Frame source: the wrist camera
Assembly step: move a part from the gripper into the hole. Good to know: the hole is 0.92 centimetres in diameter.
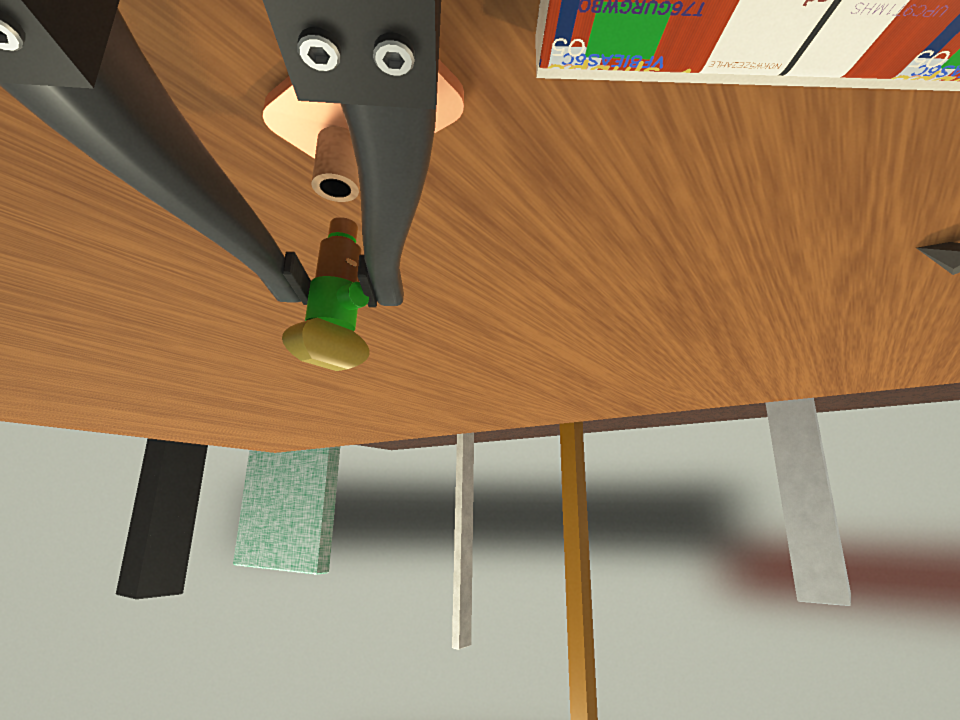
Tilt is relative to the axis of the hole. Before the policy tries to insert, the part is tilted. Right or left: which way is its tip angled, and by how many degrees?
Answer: Right, 1.7 degrees
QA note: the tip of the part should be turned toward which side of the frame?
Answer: Left
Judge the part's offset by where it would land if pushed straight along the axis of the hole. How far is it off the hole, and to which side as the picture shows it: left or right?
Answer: 4 mm to the right
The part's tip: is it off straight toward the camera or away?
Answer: Toward, by 1.5°.
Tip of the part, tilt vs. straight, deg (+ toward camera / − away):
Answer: 1.5°
